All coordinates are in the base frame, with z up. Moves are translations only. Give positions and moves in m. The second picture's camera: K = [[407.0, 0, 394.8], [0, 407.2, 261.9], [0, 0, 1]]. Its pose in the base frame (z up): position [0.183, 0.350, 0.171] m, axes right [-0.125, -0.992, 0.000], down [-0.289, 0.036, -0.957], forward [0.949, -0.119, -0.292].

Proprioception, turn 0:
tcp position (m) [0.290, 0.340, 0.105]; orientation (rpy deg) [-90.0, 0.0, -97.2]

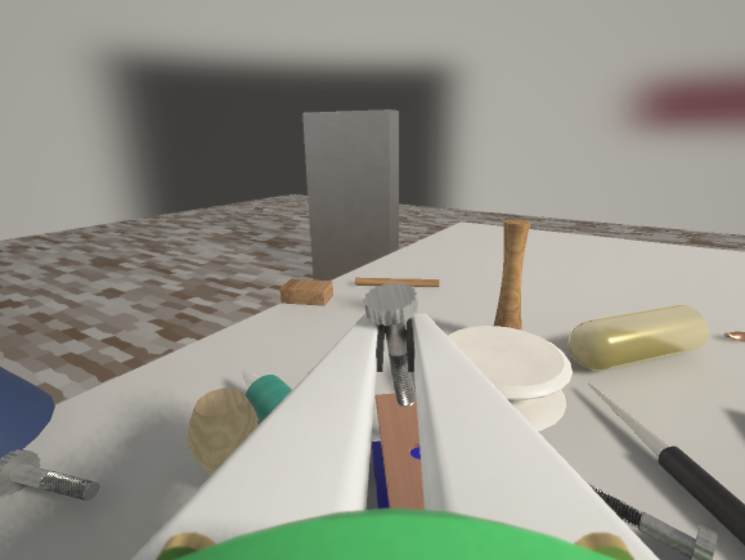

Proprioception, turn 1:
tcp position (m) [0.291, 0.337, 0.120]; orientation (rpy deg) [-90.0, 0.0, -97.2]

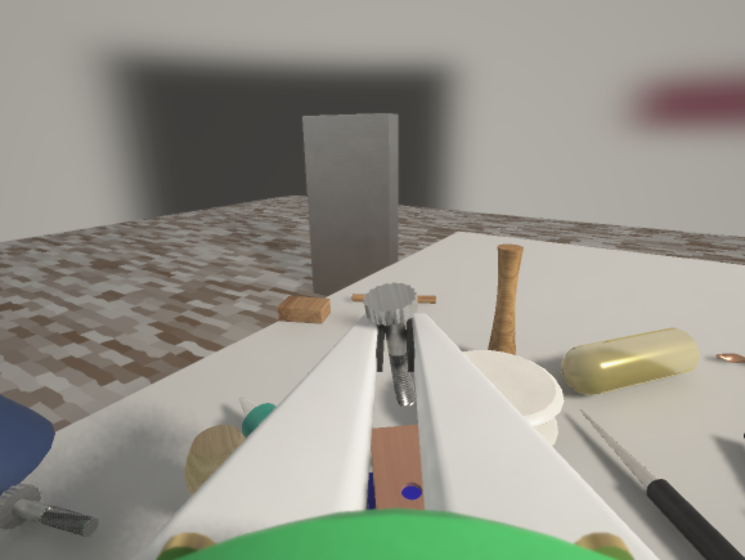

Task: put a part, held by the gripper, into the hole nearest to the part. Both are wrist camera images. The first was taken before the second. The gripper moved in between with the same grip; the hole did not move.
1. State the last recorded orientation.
[-90.0, 0.0, -97.2]
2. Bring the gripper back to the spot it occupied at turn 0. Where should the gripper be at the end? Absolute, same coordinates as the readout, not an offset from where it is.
[0.290, 0.340, 0.105]
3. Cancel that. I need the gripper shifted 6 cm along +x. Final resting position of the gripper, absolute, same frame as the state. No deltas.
[0.351, 0.337, 0.120]
